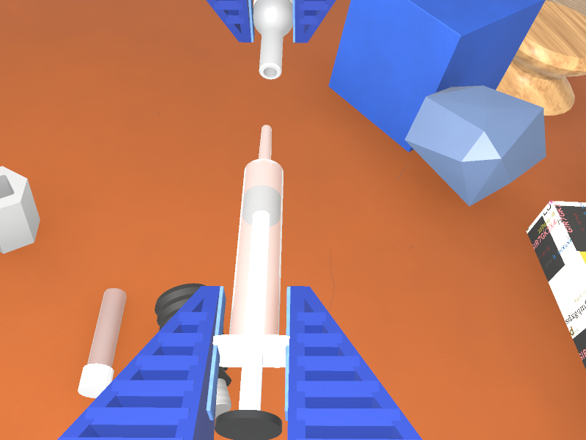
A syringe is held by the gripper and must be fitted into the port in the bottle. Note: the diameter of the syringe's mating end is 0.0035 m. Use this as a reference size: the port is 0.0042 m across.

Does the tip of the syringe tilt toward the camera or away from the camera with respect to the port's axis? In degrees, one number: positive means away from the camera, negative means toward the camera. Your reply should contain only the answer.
11
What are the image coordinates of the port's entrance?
(270, 72)
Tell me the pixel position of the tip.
(266, 128)
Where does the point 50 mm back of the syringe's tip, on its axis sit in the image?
(257, 274)
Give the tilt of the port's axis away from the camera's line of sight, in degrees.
46°
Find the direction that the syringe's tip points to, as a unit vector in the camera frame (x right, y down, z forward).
[0.01, -0.76, 0.65]
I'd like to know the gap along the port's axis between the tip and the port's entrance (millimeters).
22 mm
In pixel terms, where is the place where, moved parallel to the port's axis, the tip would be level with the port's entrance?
(270, 72)
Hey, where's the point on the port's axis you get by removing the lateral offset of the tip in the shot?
(266, 128)
